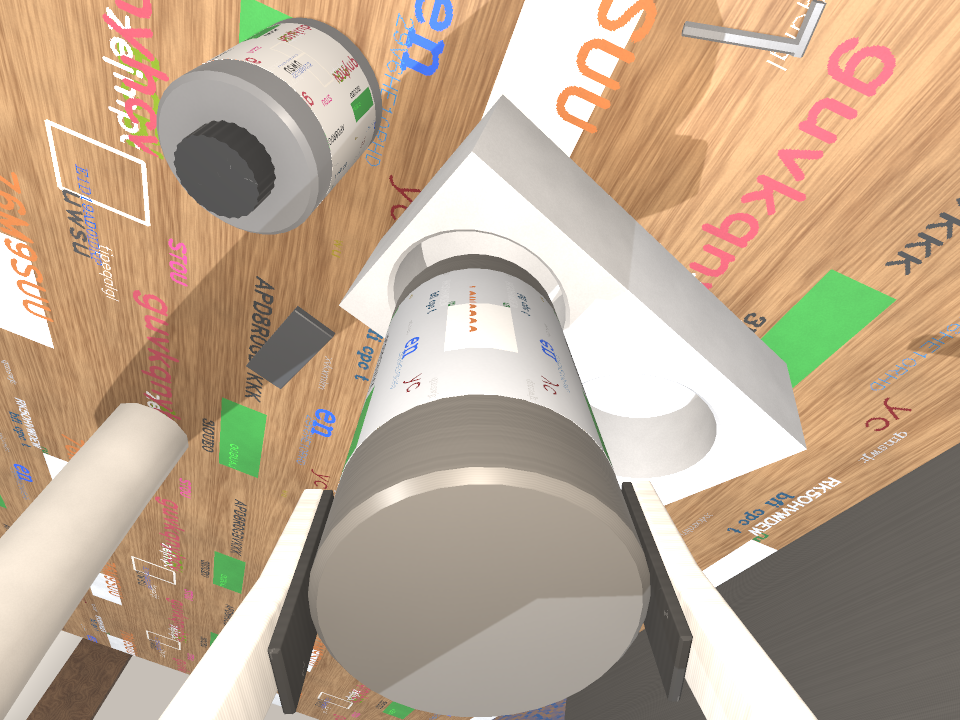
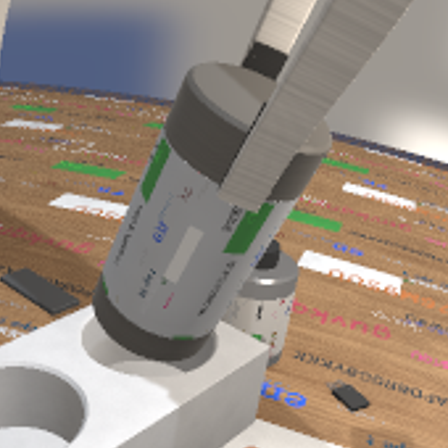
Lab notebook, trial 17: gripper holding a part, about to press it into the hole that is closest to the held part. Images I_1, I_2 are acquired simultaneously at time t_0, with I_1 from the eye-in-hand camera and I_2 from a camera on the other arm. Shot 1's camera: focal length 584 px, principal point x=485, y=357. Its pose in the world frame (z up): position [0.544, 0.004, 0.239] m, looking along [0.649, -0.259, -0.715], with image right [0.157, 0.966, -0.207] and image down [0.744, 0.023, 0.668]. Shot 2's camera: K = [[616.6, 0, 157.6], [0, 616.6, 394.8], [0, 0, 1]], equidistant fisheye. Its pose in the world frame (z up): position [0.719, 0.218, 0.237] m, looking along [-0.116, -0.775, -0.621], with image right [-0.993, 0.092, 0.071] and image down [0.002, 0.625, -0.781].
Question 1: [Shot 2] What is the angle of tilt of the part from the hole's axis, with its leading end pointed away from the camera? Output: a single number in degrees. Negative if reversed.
14
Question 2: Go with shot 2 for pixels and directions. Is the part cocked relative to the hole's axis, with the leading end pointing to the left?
Yes
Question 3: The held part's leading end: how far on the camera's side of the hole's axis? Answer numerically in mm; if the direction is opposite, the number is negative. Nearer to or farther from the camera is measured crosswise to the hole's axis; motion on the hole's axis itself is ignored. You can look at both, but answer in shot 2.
2.4
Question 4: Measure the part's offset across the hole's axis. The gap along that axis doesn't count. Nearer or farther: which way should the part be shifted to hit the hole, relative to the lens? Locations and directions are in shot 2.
Farther
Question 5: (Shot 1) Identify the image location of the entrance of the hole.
x=476, y=311
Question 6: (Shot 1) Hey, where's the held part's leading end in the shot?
x=474, y=333
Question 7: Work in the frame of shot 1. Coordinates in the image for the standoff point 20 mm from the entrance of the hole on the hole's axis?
x=465, y=343
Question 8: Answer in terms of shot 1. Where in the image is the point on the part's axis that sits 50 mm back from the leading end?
x=476, y=396
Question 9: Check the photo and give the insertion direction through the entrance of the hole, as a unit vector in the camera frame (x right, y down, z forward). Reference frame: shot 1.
[0.21, -0.67, 0.72]
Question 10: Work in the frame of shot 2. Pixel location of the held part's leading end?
x=150, y=314
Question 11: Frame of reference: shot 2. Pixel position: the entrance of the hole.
x=148, y=334
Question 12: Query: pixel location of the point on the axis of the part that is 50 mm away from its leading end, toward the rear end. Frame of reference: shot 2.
x=186, y=246
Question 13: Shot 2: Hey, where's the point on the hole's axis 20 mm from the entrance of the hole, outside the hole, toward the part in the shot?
x=150, y=303
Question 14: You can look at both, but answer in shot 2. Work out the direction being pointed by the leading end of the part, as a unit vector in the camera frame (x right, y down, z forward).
[-0.35, 0.56, 0.75]
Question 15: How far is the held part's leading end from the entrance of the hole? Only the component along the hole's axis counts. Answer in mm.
14.1 mm
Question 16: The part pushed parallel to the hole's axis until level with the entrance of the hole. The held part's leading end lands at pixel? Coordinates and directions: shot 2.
x=148, y=337
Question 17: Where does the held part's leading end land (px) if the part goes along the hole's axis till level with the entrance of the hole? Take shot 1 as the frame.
x=482, y=311
